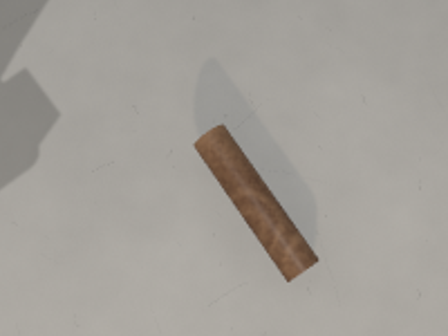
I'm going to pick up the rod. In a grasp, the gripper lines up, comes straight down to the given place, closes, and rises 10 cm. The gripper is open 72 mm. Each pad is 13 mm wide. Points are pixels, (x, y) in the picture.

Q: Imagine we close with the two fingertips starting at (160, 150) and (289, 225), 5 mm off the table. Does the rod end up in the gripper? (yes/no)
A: no
